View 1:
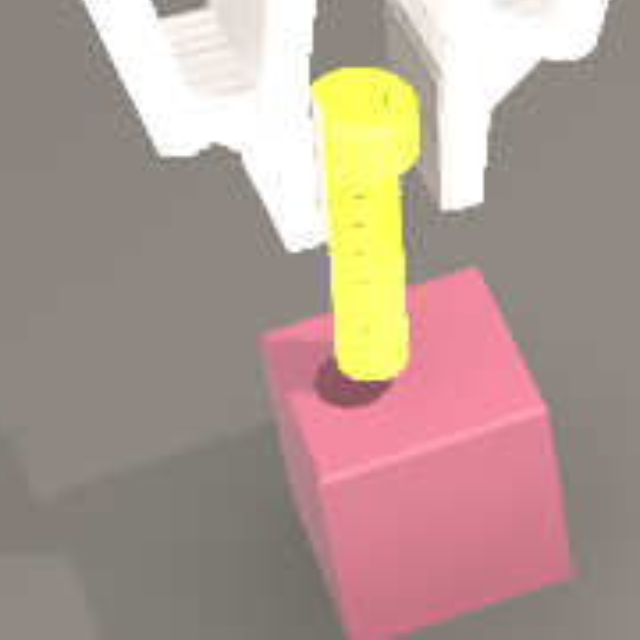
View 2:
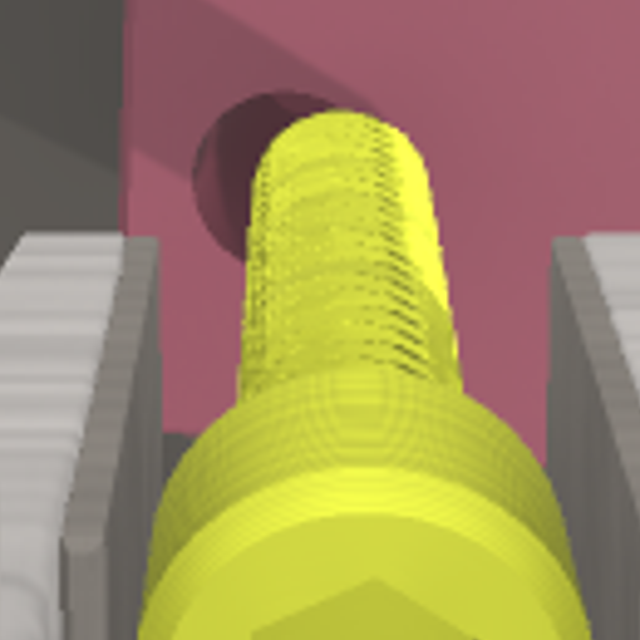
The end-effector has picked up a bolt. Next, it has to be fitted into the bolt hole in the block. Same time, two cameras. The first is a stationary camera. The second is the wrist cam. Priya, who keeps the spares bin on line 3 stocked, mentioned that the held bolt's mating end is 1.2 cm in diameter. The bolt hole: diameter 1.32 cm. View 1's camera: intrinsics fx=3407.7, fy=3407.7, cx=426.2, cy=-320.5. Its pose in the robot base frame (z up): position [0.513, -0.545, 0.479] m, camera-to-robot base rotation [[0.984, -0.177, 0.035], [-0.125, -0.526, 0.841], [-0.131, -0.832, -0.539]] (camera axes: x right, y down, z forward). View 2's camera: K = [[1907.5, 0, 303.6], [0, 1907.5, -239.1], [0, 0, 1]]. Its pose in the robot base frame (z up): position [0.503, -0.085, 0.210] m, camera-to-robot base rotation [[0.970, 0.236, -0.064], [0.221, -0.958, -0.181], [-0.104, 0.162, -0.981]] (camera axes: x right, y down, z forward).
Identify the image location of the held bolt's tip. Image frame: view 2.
(340, 191)
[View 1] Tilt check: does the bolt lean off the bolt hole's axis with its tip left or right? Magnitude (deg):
left, 5.8 degrees
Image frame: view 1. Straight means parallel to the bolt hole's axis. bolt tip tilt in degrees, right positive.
-5.8
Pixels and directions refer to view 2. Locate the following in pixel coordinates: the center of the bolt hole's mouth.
(287, 184)
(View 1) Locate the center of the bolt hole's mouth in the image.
(353, 378)
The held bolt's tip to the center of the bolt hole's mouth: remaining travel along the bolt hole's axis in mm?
2.3 mm
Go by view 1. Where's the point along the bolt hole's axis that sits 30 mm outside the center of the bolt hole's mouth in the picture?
(326, 241)
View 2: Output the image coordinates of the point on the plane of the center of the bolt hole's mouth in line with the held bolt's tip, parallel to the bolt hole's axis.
(343, 178)
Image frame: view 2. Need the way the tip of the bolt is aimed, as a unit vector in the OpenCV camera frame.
[0.00, -0.16, 0.99]
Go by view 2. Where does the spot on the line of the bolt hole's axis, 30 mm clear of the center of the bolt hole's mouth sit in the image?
(224, 399)
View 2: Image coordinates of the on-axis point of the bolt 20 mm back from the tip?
(346, 326)
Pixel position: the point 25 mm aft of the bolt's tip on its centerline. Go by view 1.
(365, 239)
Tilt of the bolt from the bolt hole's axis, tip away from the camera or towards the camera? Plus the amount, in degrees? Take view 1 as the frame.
towards, 1.4 degrees
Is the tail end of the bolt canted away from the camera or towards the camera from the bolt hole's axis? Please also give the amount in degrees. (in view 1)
away, 1.4 degrees
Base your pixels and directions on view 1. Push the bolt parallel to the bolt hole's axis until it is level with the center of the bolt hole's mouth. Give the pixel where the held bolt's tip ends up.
(374, 368)
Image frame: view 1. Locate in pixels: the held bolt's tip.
(372, 358)
